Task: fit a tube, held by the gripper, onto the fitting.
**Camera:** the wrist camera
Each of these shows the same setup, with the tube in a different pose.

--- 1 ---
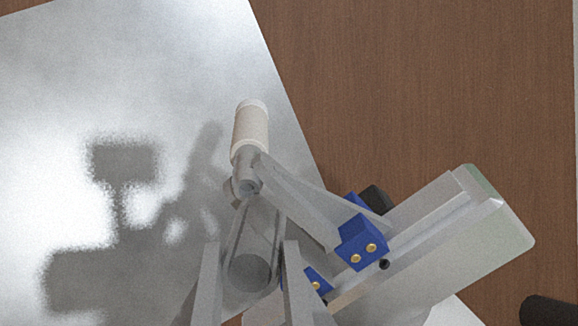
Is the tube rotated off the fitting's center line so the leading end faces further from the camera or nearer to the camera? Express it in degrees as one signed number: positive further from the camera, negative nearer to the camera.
6.8
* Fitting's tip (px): [246, 190]
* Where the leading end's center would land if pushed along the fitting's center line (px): [261, 201]

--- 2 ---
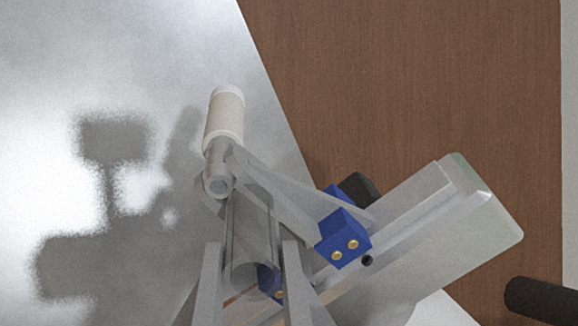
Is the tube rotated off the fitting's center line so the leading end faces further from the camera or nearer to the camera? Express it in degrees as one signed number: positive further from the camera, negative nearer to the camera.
0.0
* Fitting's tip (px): [218, 187]
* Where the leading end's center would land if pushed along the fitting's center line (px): [251, 205]
